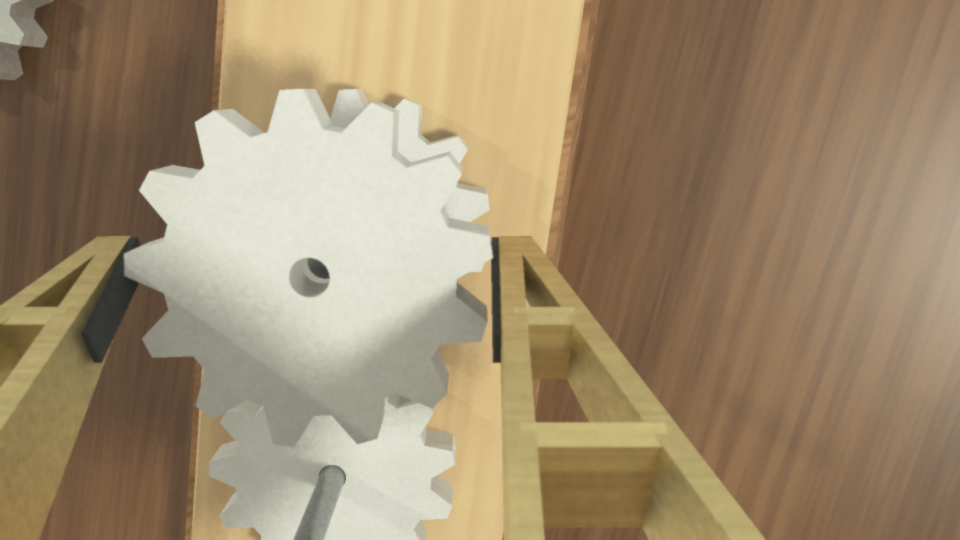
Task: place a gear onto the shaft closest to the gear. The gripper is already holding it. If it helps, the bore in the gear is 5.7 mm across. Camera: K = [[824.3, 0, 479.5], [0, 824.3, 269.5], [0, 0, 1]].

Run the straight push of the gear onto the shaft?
Yes. It's lined up and straight, so slide it straight on.
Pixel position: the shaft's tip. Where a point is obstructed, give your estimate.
(324, 262)
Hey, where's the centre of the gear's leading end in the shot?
(320, 264)
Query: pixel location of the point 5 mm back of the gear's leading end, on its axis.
(314, 271)
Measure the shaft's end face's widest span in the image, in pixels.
35
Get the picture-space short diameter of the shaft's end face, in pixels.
33
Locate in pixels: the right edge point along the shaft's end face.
(341, 262)
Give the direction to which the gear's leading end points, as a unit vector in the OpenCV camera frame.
[0.00, -0.22, 0.98]
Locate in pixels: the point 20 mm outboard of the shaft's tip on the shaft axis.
(296, 294)
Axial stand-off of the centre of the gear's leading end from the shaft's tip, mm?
2 mm
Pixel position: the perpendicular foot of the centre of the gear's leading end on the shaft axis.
(321, 265)
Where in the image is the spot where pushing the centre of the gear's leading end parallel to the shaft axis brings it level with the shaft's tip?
(323, 261)
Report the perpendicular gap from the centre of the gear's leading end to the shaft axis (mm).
0
